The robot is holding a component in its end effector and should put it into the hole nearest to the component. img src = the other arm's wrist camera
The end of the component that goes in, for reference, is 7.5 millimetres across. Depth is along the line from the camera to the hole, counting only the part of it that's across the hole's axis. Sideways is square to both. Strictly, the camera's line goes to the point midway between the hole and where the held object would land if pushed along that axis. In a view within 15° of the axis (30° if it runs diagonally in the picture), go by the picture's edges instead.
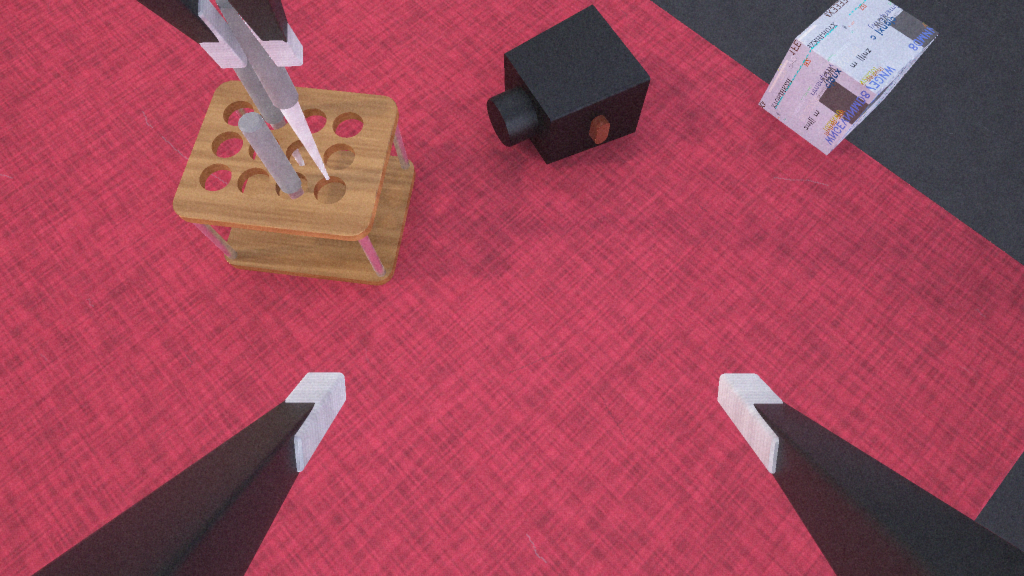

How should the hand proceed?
It's lined up and straight, so slide it straight in.
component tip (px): (327, 178)
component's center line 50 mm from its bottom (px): (289, 105)
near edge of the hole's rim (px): (336, 202)
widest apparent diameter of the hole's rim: 33 px
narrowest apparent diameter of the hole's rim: 27 px
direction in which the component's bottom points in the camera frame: [0.01, 0.37, 0.93]
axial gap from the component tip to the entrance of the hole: 8.0 mm
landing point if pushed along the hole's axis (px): (332, 188)
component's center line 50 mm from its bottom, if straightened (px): (288, 105)
